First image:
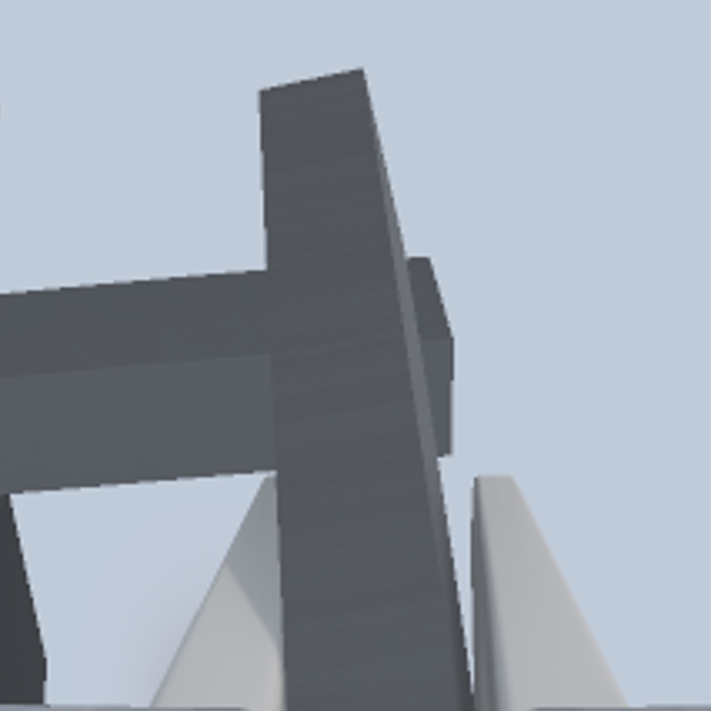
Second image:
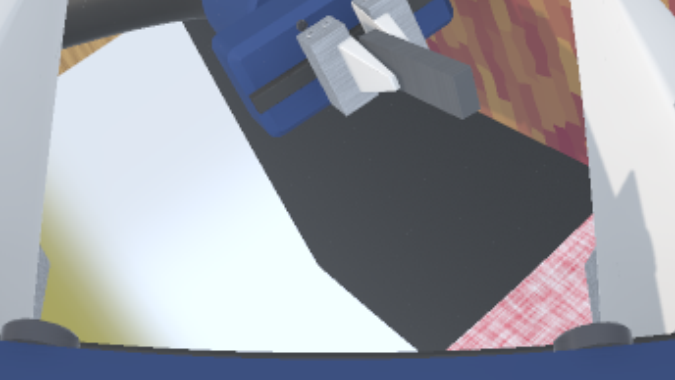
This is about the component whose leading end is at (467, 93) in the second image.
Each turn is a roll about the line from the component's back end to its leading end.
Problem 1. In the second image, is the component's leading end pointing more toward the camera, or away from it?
toward
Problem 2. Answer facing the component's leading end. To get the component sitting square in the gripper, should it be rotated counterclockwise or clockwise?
counterclockwise
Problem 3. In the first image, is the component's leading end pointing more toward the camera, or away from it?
away
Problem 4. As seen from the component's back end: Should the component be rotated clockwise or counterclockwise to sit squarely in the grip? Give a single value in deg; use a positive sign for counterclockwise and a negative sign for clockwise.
-10.1
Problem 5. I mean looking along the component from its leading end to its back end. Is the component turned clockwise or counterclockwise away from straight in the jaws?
clockwise
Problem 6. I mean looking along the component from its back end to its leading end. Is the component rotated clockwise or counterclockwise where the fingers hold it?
counterclockwise
